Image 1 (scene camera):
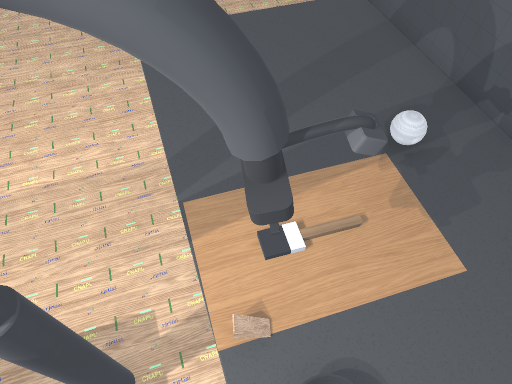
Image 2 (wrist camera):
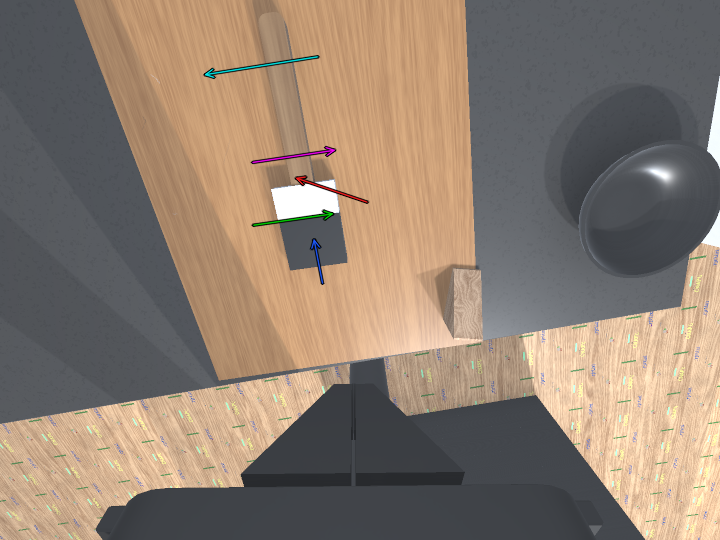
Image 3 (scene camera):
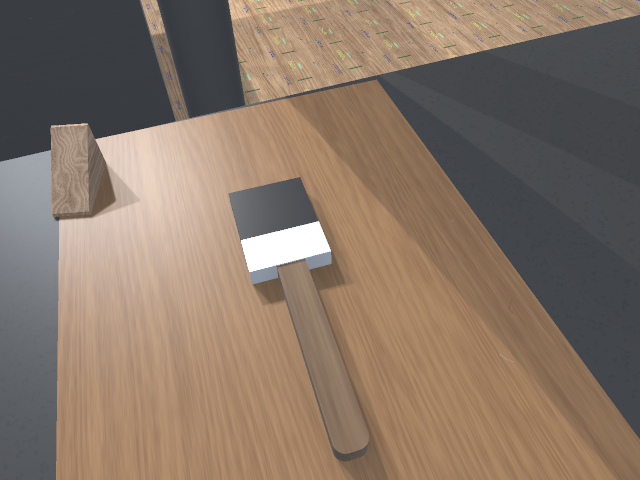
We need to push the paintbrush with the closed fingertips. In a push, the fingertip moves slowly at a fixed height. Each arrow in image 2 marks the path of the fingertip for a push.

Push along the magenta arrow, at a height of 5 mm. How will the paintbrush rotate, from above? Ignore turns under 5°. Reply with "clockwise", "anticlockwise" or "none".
clockwise
